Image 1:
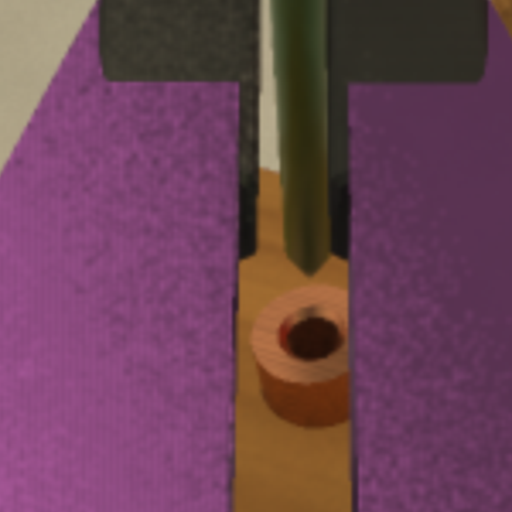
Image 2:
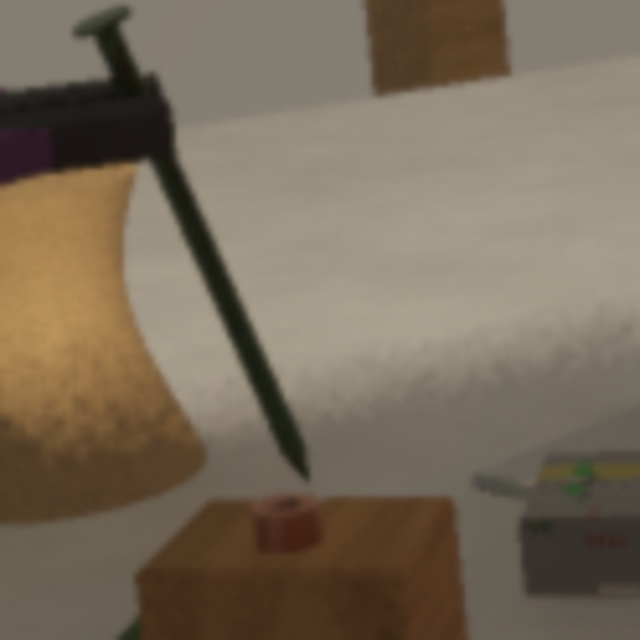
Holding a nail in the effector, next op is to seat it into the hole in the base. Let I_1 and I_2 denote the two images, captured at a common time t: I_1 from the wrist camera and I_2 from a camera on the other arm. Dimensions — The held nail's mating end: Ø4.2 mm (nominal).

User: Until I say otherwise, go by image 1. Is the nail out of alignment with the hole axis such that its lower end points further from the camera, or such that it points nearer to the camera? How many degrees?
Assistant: Further, 18 degrees
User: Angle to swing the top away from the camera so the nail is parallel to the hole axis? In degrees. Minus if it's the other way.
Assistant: 18
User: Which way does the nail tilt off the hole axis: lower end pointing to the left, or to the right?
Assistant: Left
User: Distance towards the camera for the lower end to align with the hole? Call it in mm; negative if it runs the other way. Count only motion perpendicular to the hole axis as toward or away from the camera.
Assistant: 3.9
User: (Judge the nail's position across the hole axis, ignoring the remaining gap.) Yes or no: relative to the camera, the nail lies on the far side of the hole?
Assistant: Yes
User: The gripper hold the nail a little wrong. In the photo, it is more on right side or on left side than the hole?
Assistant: Right side
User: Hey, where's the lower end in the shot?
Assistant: [310, 275]
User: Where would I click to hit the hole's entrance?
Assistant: [312, 333]
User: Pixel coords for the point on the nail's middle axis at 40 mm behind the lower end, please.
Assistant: [301, 56]
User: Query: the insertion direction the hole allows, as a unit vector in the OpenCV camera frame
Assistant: [0.12, 0.77, 0.63]
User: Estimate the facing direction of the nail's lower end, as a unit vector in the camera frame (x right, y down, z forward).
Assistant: [0.01, 0.55, 0.84]
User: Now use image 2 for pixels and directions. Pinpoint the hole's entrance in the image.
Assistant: [284, 504]
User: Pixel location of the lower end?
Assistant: [308, 482]
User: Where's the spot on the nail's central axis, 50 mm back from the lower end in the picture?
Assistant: [182, 200]
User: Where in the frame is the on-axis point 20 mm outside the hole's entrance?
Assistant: [271, 379]
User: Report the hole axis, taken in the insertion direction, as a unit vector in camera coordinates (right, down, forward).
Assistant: [0.10, 0.98, 0.15]
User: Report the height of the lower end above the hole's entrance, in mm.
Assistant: 3.0 mm
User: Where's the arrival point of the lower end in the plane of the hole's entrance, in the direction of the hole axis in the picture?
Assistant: [310, 500]
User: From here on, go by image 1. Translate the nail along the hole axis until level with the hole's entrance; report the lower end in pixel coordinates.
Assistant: [314, 297]
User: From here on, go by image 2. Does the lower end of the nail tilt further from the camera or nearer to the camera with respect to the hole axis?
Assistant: Further
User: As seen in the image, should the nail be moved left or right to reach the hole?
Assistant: Left
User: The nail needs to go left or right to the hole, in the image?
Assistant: Left
